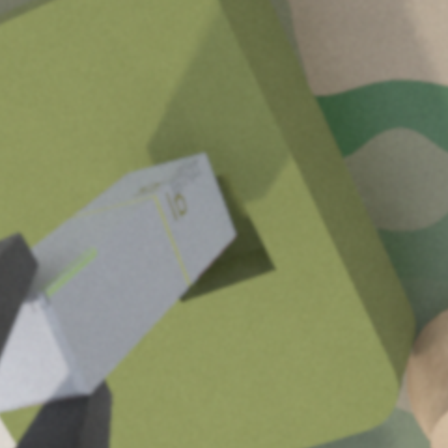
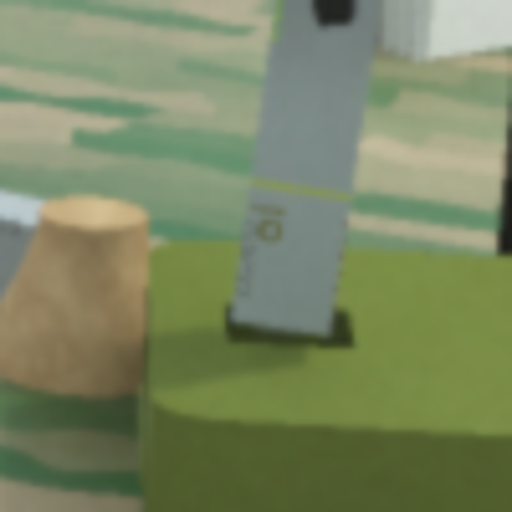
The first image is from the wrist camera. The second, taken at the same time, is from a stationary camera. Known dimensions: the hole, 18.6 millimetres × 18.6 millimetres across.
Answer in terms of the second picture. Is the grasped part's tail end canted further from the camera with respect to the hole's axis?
no

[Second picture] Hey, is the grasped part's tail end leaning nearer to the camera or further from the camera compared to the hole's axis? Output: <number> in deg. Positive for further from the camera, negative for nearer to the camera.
-4

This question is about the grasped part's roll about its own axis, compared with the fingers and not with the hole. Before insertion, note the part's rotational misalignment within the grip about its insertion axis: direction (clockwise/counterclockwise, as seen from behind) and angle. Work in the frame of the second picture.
Clockwise, 5°

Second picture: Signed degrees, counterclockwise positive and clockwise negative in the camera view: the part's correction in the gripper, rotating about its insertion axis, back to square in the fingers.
5°

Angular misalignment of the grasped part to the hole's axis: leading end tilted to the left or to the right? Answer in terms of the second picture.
left

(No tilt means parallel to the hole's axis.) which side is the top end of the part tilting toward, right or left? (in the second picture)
right

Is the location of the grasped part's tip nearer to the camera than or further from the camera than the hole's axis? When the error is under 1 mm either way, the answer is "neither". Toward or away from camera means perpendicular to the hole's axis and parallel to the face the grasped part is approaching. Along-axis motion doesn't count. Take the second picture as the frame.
nearer

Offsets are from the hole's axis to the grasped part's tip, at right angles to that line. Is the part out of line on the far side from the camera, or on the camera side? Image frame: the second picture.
On the camera side, 8 mm.

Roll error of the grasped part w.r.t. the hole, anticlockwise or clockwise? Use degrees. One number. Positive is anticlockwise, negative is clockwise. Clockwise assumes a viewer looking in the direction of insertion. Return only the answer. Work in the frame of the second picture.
-5

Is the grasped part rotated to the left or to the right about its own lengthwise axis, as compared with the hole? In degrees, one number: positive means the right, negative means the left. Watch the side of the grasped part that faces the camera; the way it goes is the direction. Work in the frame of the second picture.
-5
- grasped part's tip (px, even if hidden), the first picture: [183, 202]
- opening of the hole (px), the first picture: [203, 239]
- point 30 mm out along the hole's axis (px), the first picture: [149, 322]
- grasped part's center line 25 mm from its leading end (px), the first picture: [119, 261]
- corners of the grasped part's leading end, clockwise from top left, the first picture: [136, 175], [204, 157], [231, 230], [164, 246]
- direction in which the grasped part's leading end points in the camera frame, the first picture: [0.27, -0.40, 0.88]
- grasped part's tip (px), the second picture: [282, 316]
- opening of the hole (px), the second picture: [289, 326]
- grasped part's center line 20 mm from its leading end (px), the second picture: [302, 181]
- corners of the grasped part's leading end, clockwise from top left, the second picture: [242, 294], [327, 307], [323, 338], [236, 325]
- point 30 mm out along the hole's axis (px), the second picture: [303, 119]
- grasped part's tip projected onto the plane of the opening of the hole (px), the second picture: [280, 342]
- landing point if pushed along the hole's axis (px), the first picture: [190, 193]

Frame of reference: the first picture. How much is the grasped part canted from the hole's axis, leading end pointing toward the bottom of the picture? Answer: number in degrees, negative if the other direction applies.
2

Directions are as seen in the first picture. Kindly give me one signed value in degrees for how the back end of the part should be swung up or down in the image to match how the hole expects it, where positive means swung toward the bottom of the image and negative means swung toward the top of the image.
+2°
